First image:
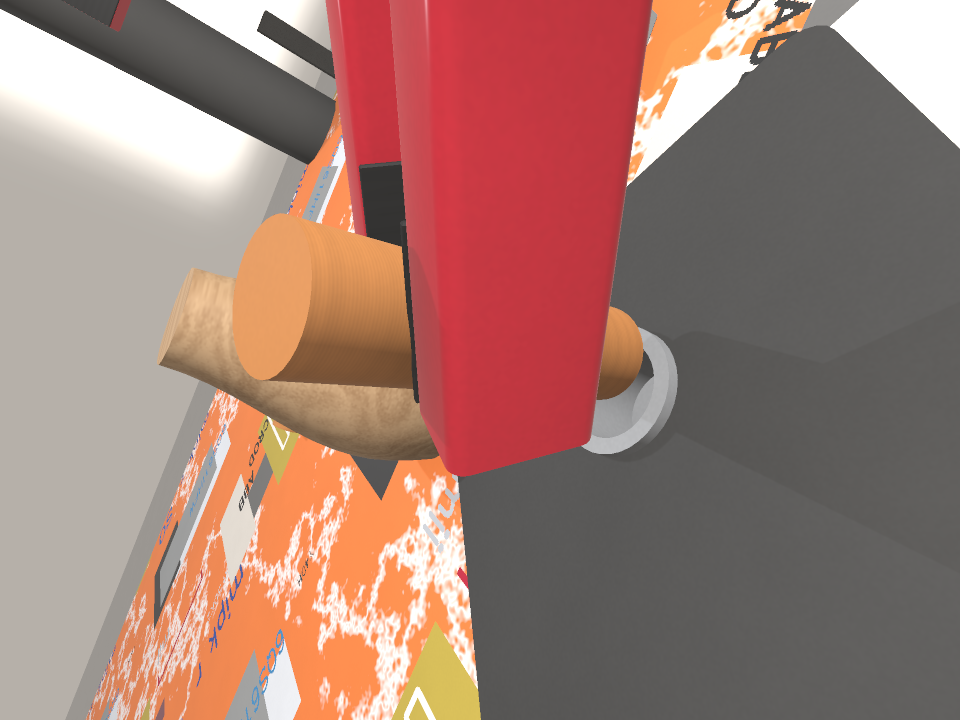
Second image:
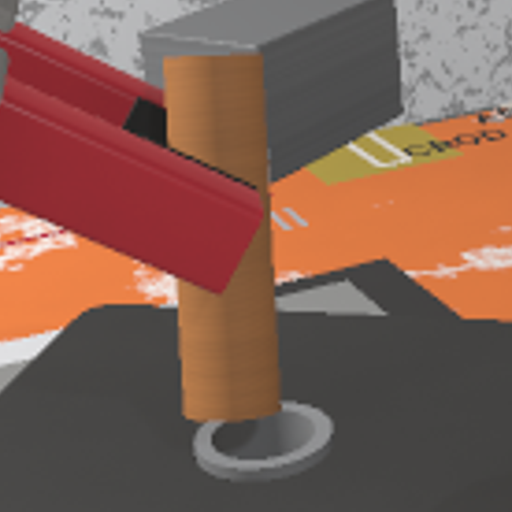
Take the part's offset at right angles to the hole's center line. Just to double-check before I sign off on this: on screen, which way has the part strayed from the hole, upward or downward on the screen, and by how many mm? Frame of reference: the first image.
Upward, 5.3 mm
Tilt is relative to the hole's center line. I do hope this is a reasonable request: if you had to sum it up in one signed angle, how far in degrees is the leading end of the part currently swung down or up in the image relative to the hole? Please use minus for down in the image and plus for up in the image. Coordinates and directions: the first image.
+8°
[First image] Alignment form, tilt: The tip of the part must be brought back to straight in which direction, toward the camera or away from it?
The tip must be brought back 14° toward the camera.
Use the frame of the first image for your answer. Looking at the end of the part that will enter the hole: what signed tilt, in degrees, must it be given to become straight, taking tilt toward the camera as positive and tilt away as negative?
14°
